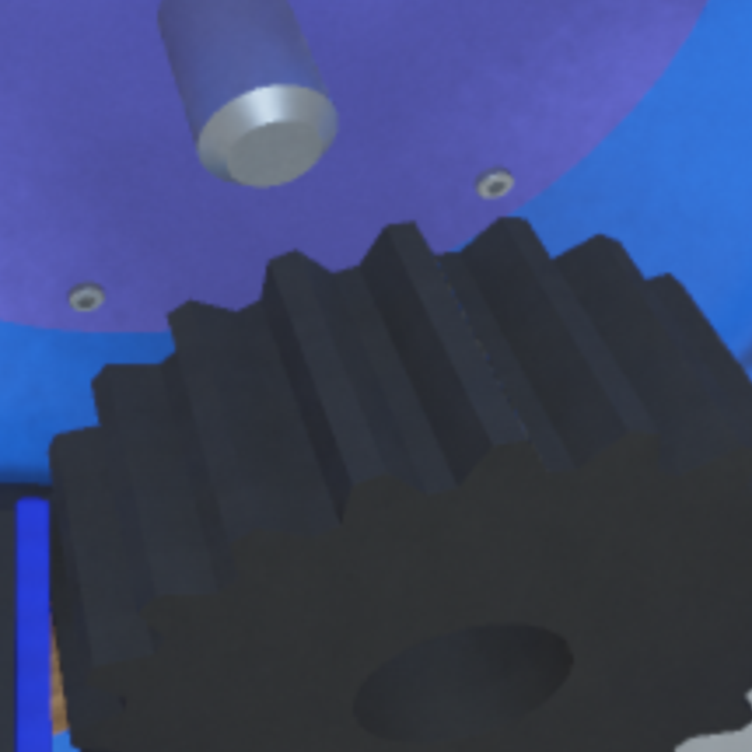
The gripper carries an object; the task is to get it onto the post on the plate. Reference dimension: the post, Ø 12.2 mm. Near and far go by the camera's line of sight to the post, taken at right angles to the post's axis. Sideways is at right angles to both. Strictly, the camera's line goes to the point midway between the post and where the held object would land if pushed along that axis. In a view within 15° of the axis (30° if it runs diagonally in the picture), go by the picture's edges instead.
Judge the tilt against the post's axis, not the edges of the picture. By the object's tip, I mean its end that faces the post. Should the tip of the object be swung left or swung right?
It should be swung right.
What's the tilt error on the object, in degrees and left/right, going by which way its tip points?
2° left
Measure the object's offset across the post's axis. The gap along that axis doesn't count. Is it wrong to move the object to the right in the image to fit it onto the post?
No
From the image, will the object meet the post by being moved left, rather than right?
No
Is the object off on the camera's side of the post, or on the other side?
the camera's side
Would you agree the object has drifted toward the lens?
Yes
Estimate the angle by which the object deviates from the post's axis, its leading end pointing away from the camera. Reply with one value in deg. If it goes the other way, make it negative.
6
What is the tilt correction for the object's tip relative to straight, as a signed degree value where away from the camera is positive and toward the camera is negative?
-6°
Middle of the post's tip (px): [274, 154]
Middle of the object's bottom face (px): [375, 467]
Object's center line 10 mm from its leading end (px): [433, 612]
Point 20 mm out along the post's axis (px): [349, 356]
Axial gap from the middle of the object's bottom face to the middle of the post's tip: 31 mm
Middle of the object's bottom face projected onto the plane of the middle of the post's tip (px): [251, 124]
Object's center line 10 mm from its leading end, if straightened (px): [431, 622]
